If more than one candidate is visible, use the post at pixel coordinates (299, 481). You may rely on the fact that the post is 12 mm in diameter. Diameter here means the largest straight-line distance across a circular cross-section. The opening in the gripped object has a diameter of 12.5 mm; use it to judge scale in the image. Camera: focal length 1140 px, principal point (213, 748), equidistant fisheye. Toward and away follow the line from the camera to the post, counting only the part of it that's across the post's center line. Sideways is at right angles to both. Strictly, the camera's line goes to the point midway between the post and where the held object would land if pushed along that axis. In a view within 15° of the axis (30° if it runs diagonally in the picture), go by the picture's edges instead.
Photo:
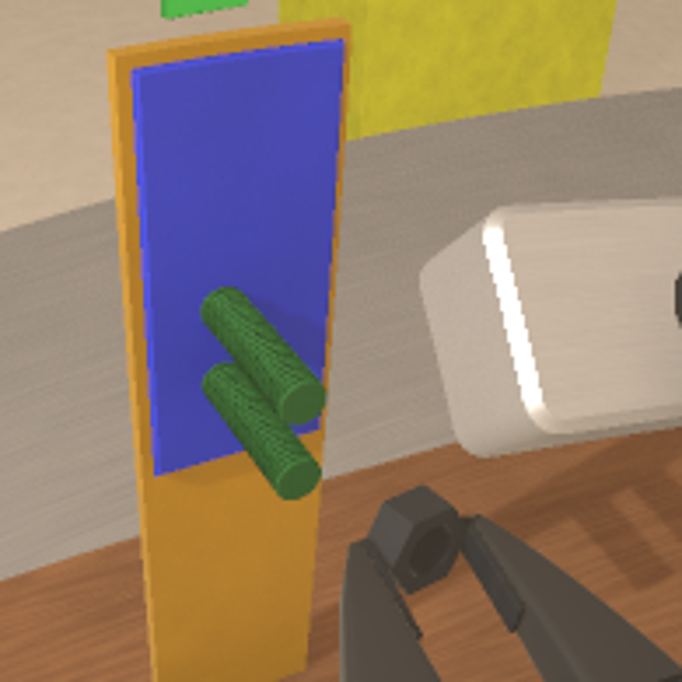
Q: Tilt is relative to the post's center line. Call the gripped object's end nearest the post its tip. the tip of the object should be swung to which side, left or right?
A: right

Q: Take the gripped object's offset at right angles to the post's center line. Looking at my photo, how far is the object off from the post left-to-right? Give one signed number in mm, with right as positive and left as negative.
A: +11.5 mm
